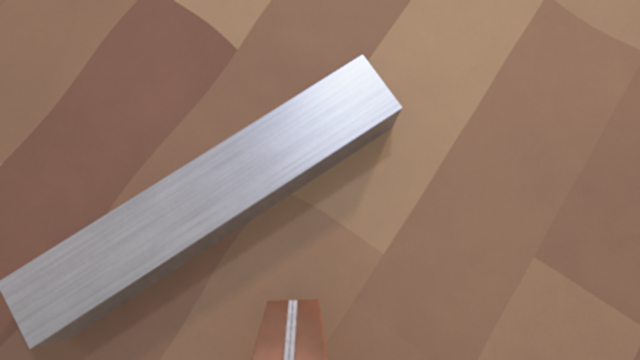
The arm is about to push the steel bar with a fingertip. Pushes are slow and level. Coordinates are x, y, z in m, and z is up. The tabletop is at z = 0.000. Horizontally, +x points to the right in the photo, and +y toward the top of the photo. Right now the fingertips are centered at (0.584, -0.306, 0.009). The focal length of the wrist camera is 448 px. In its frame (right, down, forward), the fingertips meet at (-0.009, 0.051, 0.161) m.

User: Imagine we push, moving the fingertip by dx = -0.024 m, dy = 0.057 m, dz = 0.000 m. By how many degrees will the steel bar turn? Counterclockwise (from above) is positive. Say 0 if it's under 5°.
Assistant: 21
